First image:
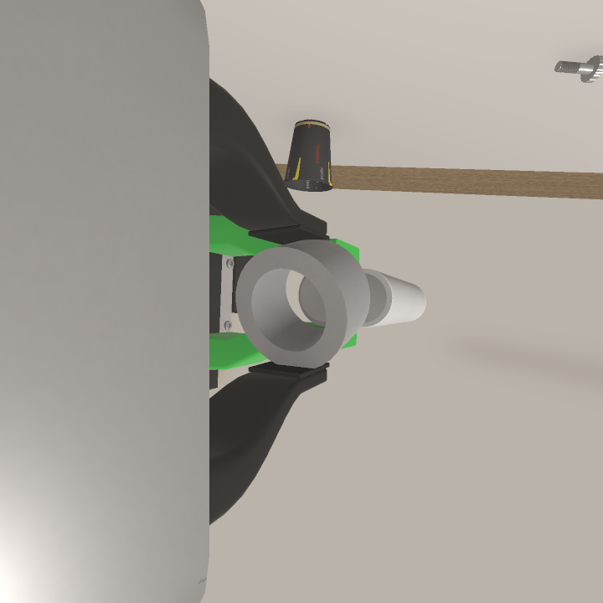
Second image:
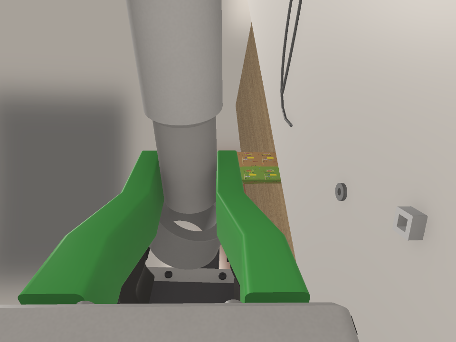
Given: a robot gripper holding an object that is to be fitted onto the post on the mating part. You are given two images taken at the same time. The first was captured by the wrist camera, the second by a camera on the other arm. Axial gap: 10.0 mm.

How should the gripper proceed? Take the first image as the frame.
Tilt the object's tail end 17 degrees toward the top of the picture, pivoting on its leading end. Shift the object 2.3 mm to the far side. Then guide it straight on.
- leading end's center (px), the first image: (317, 293)
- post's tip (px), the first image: (324, 294)
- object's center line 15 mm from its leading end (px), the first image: (295, 306)
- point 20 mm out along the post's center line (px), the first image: (296, 291)
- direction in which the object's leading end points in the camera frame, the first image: [0.48, -0.27, 0.84]
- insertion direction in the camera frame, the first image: [0.49, 0.02, 0.87]
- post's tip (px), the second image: (191, 198)
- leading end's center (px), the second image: (193, 211)
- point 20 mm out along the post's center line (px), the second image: (194, 229)
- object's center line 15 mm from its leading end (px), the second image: (185, 232)
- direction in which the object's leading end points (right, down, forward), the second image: [0.30, -0.76, -0.57]
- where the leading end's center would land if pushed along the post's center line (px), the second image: (191, 195)
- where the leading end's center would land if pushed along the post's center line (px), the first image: (329, 294)
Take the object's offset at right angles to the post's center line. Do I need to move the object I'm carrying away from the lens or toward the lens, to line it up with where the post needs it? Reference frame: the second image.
I need to move it toward the lens.
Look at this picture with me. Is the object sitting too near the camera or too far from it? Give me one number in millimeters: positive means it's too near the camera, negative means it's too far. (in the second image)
-2.3 mm
